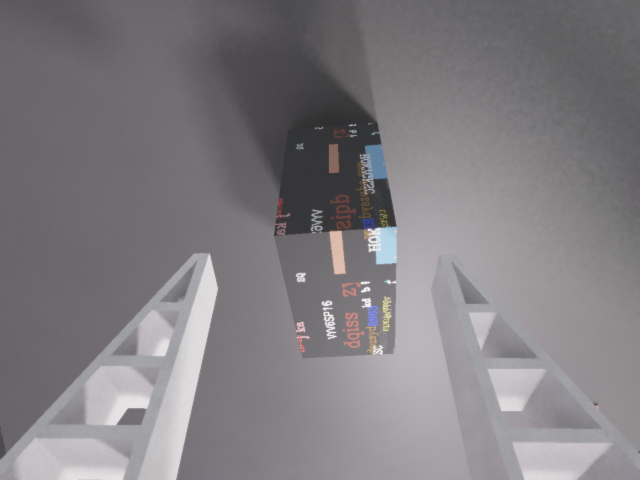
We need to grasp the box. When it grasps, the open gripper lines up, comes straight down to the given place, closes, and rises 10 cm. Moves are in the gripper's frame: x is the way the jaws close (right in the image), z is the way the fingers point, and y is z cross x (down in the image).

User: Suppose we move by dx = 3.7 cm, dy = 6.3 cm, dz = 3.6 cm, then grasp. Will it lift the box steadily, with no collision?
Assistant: No.

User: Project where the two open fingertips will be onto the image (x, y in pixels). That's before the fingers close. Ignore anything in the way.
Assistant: (334, 312) and (479, 313)

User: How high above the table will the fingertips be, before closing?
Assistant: 4.4 cm

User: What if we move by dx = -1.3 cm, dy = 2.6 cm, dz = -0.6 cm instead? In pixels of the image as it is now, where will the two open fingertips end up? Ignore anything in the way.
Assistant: (181, 340) and (381, 342)

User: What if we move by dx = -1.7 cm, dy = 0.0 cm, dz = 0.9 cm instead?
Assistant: (163, 250) and (373, 251)

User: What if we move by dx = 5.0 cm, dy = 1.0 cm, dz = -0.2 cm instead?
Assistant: (384, 299) and (598, 300)

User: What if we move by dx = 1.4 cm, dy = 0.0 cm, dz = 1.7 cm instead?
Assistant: (267, 232) and (468, 233)

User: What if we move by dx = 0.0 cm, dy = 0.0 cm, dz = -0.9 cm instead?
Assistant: (207, 295) and (441, 296)

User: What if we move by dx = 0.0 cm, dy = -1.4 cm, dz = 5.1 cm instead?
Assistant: (234, 141) and (415, 141)
